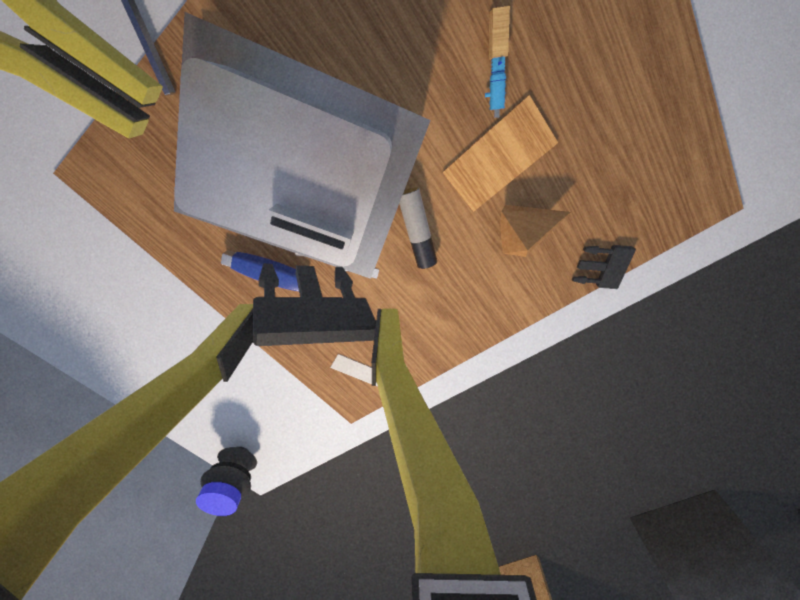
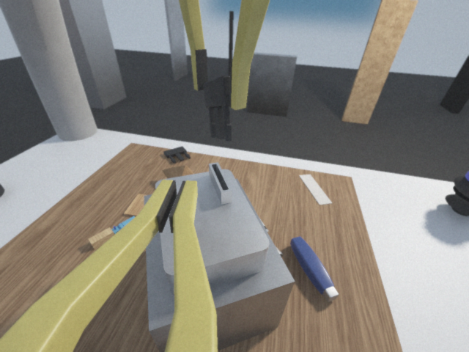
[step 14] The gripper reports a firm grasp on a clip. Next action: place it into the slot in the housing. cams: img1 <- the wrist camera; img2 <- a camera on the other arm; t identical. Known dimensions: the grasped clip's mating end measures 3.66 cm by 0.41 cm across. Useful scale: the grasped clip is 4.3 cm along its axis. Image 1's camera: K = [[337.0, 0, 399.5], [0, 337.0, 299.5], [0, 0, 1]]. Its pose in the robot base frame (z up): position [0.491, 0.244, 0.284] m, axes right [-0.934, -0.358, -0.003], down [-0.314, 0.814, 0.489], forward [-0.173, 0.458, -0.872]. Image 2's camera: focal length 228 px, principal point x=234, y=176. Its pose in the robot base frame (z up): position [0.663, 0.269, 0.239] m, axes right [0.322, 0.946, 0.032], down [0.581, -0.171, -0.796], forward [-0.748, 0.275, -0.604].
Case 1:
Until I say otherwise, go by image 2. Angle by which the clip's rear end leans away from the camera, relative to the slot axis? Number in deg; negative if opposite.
21
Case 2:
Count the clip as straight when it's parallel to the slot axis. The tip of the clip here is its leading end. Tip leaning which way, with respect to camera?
Toward the camera.
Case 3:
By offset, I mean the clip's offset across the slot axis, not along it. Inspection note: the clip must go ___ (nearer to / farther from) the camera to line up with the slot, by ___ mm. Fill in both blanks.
Nearer to, 7.6 mm
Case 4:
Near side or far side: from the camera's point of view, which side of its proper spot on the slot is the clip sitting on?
Far side
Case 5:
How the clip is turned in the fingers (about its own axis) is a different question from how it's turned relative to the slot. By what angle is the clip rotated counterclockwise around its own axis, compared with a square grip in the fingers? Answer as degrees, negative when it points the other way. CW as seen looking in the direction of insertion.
-13
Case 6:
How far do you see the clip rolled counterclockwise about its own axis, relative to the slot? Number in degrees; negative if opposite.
8
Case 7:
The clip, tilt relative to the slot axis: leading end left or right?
Right
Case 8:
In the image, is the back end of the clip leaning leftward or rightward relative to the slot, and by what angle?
Leftward, 5°
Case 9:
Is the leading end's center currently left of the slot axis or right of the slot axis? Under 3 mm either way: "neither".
neither
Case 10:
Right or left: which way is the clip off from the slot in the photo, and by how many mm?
Right, 1.3 mm
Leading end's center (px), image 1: x=304, y=269
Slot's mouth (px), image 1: x=308, y=233
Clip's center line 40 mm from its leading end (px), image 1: x=319, y=330
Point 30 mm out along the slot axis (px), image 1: x=290, y=256
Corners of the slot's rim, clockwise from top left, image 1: x=271, y=215, x=345, y=241, x=342, y=250, x=269, y=224
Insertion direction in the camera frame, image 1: [0.00, -0.49, 0.87]
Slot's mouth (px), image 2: x=219, y=176
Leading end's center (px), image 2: x=220, y=139
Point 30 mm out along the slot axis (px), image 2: x=219, y=145
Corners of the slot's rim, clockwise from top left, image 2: x=211, y=164, x=216, y=163, x=228, y=189, x=223, y=190
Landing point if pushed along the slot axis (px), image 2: x=220, y=170
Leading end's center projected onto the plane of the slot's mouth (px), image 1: x=320, y=243
